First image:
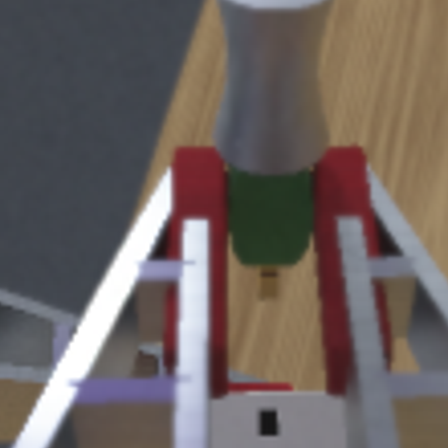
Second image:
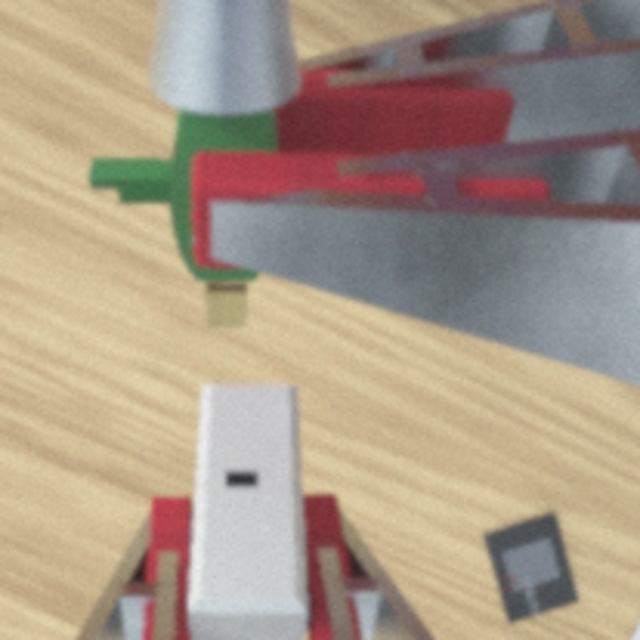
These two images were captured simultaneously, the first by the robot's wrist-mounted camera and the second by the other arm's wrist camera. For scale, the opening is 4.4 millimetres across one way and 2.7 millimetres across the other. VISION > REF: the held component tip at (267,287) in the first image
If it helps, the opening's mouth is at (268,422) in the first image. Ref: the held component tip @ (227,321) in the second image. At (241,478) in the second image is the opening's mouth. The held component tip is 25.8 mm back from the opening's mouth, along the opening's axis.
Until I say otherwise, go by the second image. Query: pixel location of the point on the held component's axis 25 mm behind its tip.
(224,71)
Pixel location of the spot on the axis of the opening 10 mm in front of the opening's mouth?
(242,424)
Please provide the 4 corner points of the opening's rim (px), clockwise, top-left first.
(225,471), (258,471), (258,486), (225,486)
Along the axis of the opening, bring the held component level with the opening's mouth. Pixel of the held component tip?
(228,481)
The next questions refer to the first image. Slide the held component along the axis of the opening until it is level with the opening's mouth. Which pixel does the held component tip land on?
(264,411)
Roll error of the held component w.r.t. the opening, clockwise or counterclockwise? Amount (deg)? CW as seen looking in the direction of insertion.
Unclear from this view: somewhere between 7.0° clockwise and 24.0° counterclockwise. I'd look again from closer, or from another side.
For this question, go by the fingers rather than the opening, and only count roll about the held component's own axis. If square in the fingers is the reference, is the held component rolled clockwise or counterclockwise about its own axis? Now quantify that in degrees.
Can't tell exactly from this view: probably between 8.0° clockwise and 23.0° counterclockwise. I'd look again from closer, or from another side.
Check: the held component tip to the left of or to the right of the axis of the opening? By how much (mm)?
left, 0.6 mm
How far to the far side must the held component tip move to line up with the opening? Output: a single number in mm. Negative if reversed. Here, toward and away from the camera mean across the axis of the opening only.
-1.7
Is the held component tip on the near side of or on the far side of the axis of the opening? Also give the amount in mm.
far side, 1.7 mm
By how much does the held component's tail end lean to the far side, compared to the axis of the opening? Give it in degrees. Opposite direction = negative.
0.0
